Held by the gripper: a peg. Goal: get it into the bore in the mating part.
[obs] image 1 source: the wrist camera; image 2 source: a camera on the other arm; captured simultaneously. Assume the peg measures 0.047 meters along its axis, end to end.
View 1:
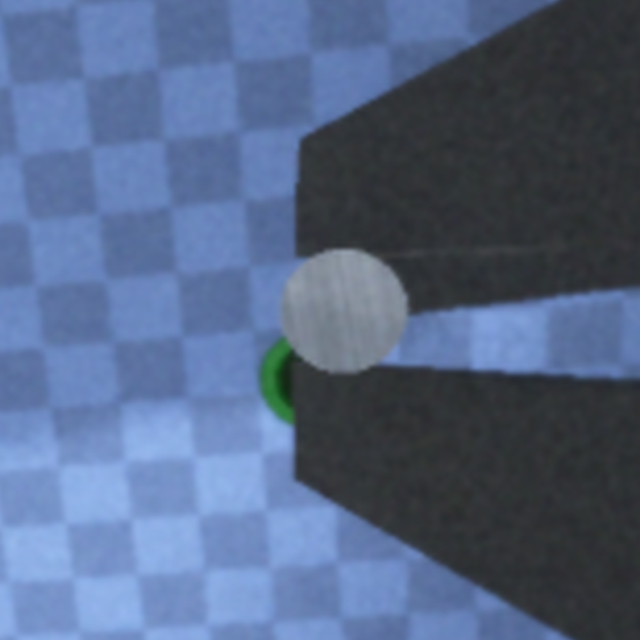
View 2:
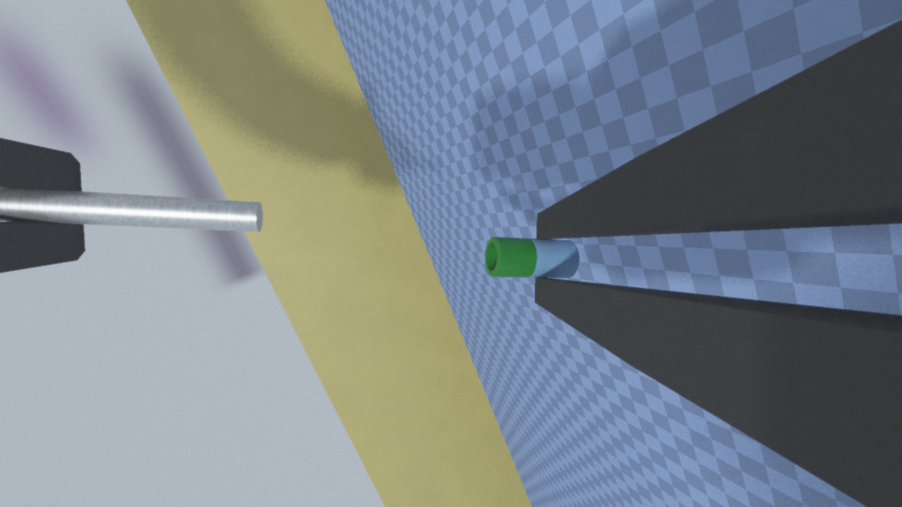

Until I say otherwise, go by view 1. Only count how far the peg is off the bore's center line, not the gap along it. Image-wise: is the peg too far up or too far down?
Too far up
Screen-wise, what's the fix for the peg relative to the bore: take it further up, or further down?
Take it further down on the screen.
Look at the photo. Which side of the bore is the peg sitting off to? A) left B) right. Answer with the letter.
B
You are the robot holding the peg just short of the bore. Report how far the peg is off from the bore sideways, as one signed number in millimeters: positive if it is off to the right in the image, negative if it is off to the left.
+7.1 mm
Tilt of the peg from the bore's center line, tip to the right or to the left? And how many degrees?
0°
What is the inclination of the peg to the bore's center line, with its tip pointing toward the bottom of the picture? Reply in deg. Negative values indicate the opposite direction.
0
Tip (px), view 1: (365, 308)
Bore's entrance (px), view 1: (310, 379)
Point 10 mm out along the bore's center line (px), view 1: (304, 384)
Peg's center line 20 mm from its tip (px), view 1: (358, 309)
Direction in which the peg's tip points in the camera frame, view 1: [0.29, 0.00, 0.96]
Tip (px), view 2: (259, 217)
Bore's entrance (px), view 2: (491, 256)
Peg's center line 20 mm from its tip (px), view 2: (146, 211)
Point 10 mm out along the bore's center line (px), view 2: (456, 255)
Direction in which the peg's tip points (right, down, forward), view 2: [0.96, 0.03, 0.27]
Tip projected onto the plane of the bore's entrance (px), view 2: (504, 229)
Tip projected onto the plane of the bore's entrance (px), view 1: (378, 307)
